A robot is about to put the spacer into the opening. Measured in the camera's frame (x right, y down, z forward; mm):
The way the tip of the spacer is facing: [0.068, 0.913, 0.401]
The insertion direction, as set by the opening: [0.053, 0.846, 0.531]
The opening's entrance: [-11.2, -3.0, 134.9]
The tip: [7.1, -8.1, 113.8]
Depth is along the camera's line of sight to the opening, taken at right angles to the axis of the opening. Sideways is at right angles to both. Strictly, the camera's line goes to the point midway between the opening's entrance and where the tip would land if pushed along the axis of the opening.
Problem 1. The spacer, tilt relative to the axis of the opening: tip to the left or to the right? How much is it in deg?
0°

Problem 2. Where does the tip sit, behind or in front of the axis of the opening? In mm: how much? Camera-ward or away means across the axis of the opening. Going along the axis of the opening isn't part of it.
16.1 mm in front

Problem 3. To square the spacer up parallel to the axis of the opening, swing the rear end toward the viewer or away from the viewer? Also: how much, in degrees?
8° toward

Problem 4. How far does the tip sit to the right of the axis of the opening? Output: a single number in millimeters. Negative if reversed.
+18.3
